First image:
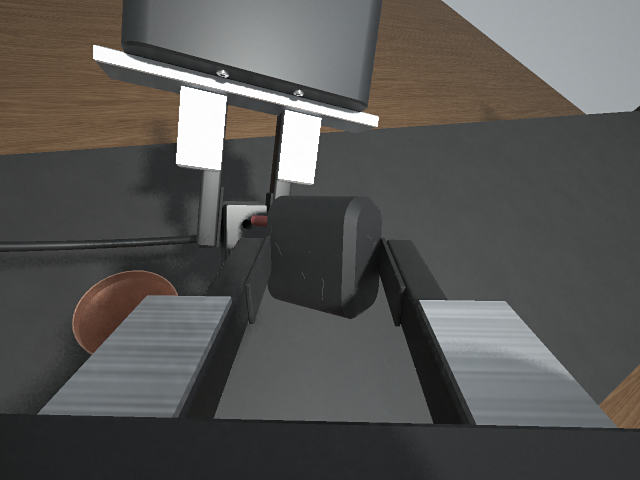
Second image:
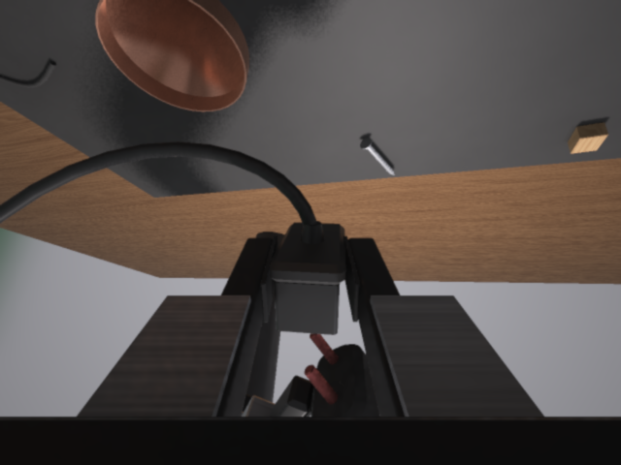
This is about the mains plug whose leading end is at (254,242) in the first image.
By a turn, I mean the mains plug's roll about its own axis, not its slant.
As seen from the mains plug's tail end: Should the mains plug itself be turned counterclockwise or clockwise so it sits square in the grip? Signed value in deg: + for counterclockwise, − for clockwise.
+1
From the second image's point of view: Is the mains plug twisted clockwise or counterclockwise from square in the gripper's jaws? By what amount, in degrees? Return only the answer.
counterclockwise, 1°
